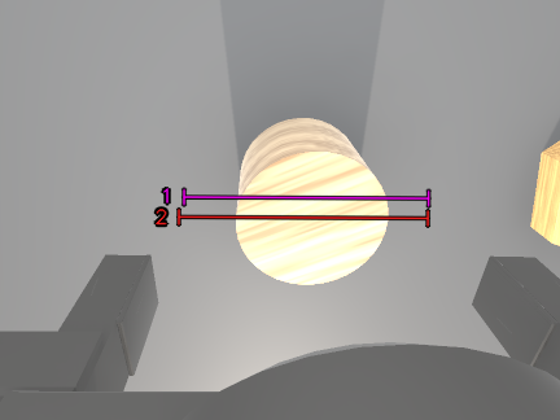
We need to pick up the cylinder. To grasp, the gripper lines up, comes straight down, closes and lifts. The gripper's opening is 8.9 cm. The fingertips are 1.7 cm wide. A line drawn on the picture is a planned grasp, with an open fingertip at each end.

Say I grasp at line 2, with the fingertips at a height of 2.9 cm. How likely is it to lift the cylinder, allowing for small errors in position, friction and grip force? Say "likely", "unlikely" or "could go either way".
likely
